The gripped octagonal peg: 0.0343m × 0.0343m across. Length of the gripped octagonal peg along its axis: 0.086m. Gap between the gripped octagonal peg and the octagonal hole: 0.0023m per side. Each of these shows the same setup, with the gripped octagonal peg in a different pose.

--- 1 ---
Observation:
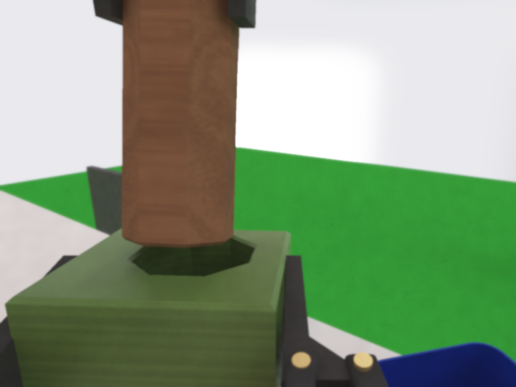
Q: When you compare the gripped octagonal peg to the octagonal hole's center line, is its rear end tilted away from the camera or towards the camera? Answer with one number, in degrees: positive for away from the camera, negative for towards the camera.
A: 9.3

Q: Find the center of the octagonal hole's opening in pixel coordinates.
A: [196, 251]

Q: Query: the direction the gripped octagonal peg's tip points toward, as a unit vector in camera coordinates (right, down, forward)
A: [-0.04, 1.00, 0.09]

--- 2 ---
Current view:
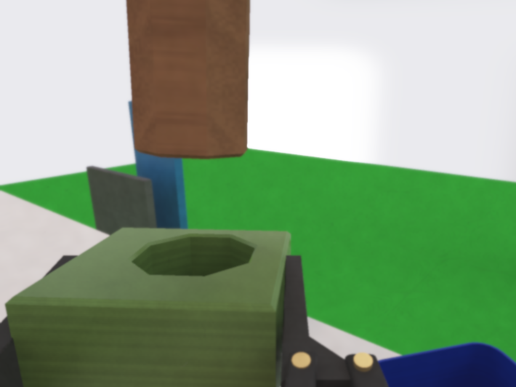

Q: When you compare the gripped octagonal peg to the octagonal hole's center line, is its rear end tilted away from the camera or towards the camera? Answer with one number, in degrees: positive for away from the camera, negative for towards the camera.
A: -0.7

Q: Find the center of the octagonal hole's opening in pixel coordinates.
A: [196, 251]

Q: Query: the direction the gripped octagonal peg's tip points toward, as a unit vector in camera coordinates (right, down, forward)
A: [-0.05, 0.96, 0.27]

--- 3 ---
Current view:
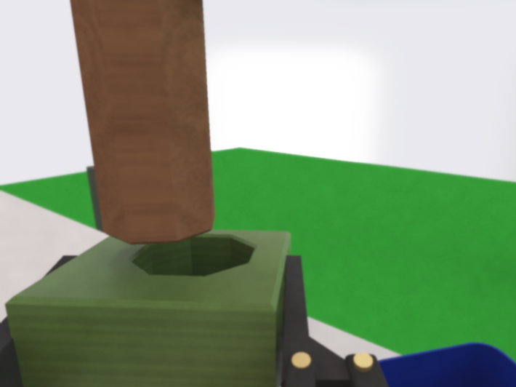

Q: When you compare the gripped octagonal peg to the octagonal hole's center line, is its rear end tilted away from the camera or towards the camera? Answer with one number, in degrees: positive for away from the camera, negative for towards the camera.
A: -2.1

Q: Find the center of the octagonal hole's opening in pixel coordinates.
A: [196, 251]

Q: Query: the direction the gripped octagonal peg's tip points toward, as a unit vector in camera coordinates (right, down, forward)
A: [-0.01, 0.95, 0.30]

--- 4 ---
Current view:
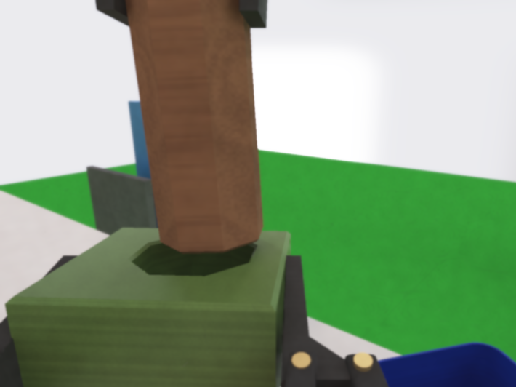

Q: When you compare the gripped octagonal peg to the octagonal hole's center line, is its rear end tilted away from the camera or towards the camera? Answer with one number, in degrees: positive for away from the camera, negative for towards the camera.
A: -0.8

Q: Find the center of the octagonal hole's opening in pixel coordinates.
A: [196, 251]

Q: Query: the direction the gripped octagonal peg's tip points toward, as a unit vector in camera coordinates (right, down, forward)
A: [0.04, 0.96, 0.29]

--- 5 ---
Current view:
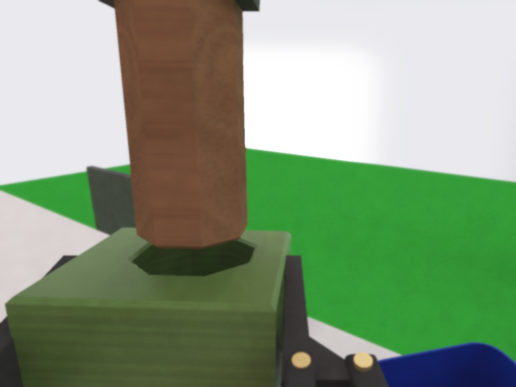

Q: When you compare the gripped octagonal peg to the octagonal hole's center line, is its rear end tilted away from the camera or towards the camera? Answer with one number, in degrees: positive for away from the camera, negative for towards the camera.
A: 0.0

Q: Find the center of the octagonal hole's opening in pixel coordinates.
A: [196, 251]

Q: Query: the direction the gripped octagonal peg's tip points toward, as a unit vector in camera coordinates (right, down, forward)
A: [-0.01, 0.96, 0.26]

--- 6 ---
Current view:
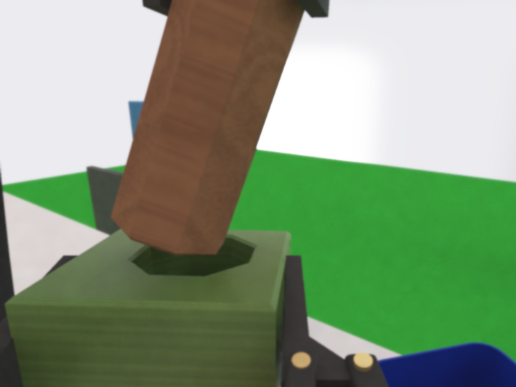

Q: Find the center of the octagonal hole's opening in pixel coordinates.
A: [196, 251]

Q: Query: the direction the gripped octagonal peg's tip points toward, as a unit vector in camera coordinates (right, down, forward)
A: [-0.35, 0.91, 0.20]

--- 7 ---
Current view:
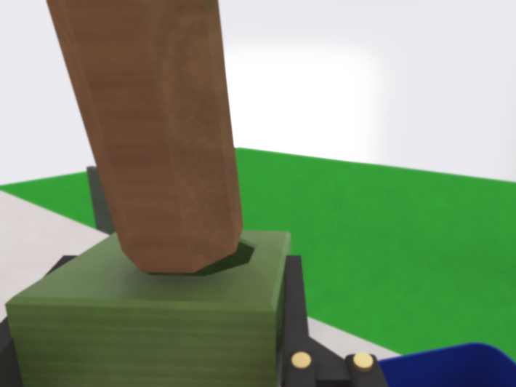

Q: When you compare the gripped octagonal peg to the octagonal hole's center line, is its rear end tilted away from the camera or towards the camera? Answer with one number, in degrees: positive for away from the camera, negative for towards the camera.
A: -14.2

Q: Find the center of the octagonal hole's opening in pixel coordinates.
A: [196, 251]

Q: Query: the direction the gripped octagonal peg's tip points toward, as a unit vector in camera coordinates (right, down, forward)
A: [0.03, 0.86, 0.51]

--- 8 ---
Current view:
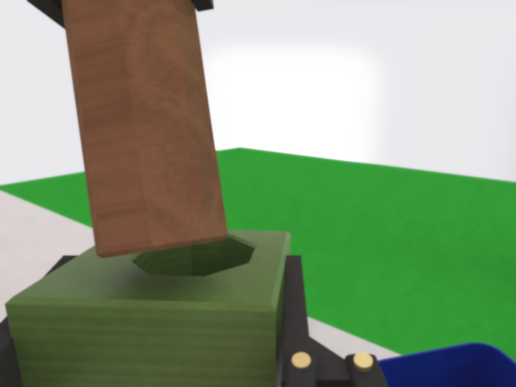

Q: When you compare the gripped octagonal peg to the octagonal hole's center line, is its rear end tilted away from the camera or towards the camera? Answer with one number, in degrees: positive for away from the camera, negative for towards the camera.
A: 18.3

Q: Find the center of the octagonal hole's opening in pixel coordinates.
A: [196, 251]

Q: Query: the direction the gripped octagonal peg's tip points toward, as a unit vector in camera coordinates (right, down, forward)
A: [0.15, 0.99, -0.02]
